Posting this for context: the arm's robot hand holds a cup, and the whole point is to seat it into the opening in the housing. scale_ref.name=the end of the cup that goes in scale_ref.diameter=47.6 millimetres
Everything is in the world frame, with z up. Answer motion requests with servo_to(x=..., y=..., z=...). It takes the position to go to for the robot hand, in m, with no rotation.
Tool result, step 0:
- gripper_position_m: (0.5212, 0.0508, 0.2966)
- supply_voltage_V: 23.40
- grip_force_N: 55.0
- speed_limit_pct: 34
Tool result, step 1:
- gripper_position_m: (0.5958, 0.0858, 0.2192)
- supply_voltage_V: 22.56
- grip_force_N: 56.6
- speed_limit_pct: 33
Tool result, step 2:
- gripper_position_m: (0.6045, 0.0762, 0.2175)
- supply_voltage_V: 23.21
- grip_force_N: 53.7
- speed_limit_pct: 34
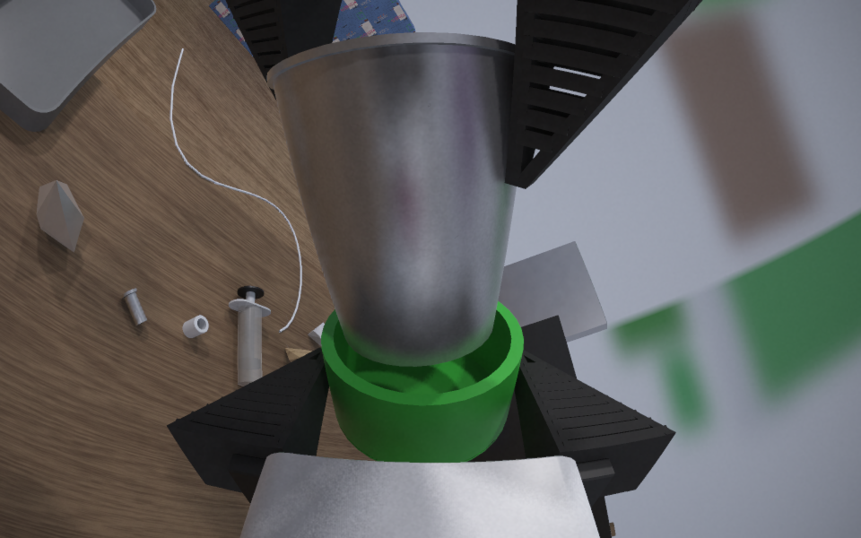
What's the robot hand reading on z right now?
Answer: 0.2175 m
